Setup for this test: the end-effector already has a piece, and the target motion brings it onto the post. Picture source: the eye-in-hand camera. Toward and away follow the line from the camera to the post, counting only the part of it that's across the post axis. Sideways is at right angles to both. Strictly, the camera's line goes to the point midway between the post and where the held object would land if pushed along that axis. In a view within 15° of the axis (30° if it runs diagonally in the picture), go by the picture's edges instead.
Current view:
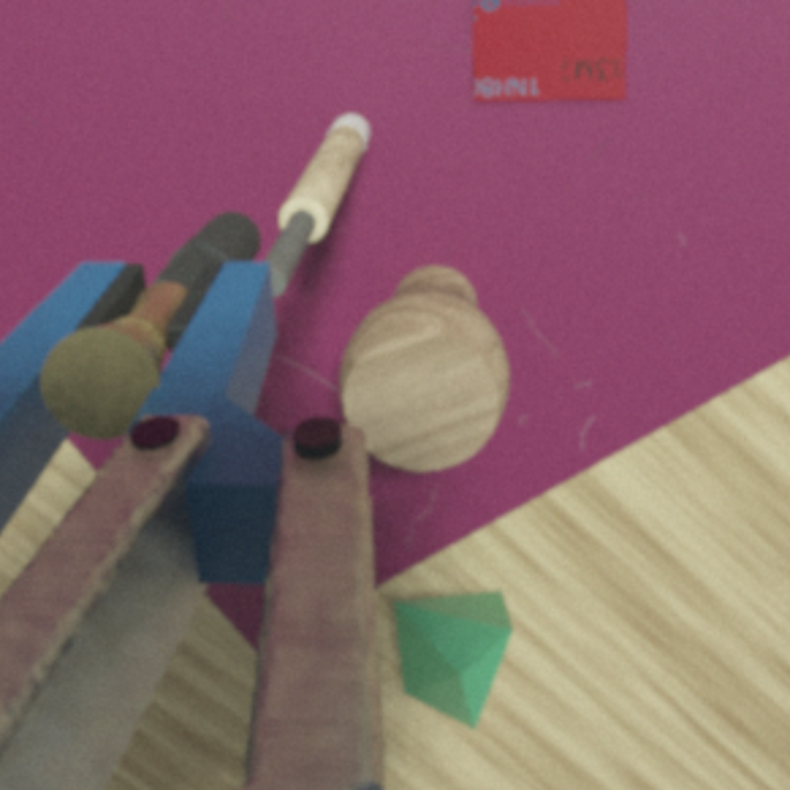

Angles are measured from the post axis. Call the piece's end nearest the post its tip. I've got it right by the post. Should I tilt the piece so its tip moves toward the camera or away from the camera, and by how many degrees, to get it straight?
Tip toward the camera, 8°
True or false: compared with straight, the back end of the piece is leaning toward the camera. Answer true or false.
true
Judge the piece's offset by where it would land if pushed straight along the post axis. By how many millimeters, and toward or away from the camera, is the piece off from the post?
4 mm toward the camera.
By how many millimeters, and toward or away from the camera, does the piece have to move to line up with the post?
4 mm away from the camera.
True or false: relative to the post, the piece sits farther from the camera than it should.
False
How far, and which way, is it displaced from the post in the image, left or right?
9 mm left
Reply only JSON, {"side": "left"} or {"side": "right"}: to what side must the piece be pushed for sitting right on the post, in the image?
{"side": "right"}
